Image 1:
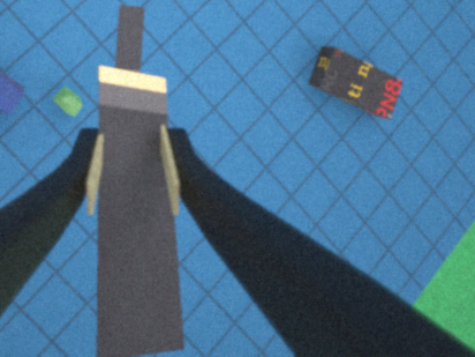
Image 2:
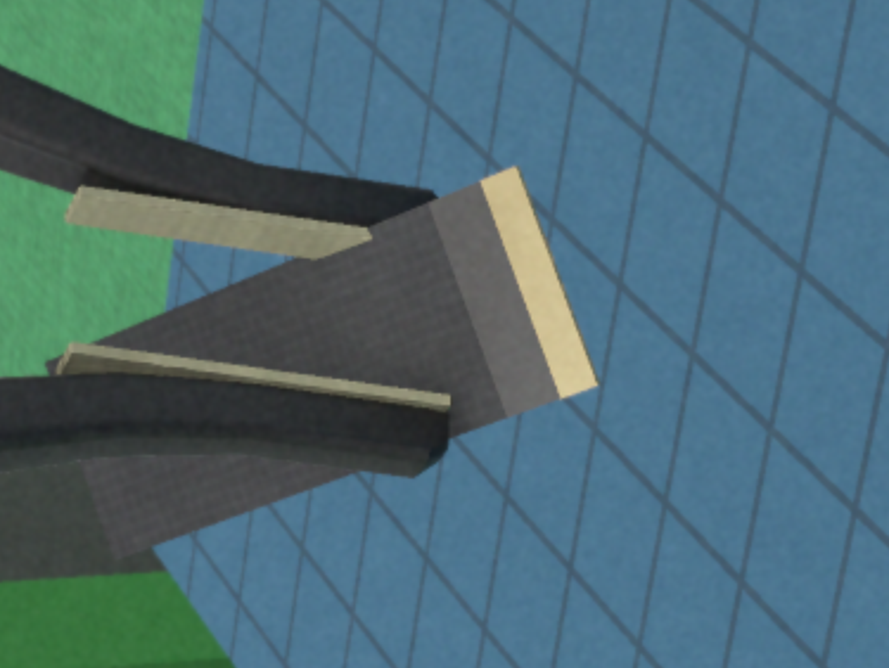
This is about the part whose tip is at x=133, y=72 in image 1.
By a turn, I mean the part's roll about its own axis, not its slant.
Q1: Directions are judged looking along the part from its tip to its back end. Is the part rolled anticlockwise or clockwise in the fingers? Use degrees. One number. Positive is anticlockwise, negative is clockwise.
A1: +30.4

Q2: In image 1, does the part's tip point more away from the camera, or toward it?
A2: Away
